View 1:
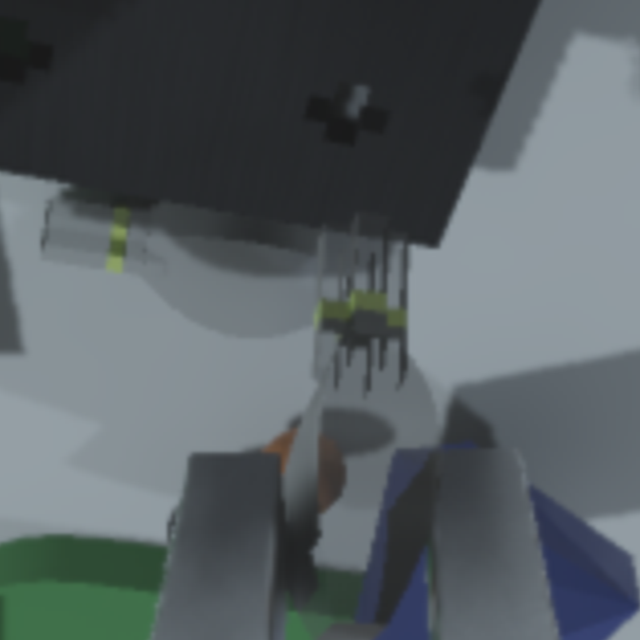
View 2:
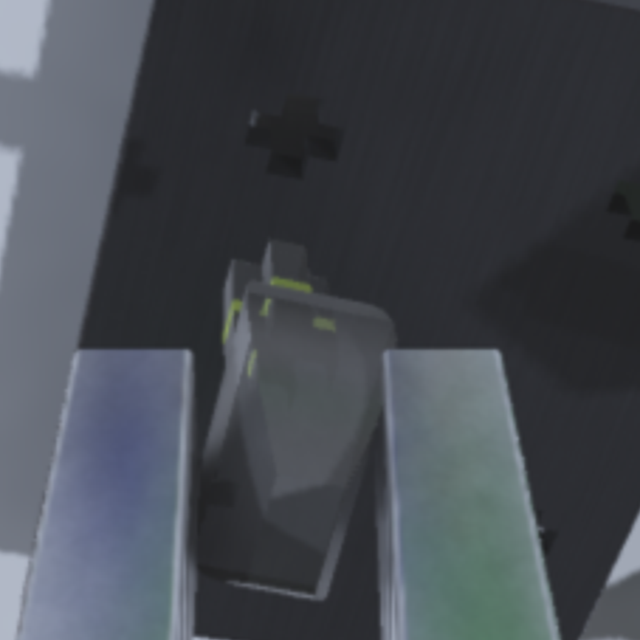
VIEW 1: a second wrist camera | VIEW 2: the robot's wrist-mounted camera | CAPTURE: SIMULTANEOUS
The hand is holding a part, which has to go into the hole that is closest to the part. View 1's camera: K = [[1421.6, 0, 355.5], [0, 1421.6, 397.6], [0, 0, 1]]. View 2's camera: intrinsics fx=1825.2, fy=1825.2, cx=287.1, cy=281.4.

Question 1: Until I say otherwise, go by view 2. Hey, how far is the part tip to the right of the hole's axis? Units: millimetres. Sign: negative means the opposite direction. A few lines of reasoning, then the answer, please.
Tip at [275, 284], hole at [295, 136]
Gap along the axis ≈ 22.3 mm
Pushed straight in, it lands at [267, 164]
Its miss has a component of 29.4 px to the left
Scale that way ≈ 9.31 px/mm
Offset = 29.4 / 9.31 = 3.2 mm
Final answer: -3.2
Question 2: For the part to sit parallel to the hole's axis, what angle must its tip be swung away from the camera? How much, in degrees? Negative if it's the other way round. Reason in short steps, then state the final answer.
If it were straight, the part would be seen about 36° from end-on
It's seen about 24° from end-on
Its back end leans 36 - 24 = 12° nearer to the camera, so its tip points further from the camera
Final answer: -12
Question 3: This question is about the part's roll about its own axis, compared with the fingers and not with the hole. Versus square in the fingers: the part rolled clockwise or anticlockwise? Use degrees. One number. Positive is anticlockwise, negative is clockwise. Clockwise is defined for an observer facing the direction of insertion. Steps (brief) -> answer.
Across its tip, its midline runs from [230, 274] to [320, 293]
Square in the fingers, that would run from [228, 285] to [322, 283]
So it's rolled about 14° clockwise
Final answer: -14
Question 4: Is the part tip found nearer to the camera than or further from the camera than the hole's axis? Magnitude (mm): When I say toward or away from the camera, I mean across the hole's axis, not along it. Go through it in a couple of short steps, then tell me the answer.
View 2: tip at [275, 284], hole at [295, 136]
View 1: tip at [364, 234], hole at [347, 114]
Let g be the gap along the axis, d the offset away from view 2's camera, and s the offset to the right in view 2
s ≈ -3.2 mm
In view 2 it looks 14.2 mm out along the axis: 0.52 g + 0.86 d + 0.01 s = 14.2
In view 1 it looks 13.0 mm out along the axis: 0.7 g - 0.71 d + 0.09 s = 13.0
Solving: g = 22.2 mm, d = 3.1 mm
Final answer: further, 3.1 mm
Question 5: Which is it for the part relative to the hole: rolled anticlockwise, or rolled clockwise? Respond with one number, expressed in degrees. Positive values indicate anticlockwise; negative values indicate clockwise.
-1
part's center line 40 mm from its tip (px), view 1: [352, 578]
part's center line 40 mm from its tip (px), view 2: [292, 496]
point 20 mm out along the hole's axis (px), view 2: [304, 241]
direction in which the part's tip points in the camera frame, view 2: [-0.04, -0.41, 0.91]
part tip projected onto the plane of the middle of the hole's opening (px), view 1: [370, 94]
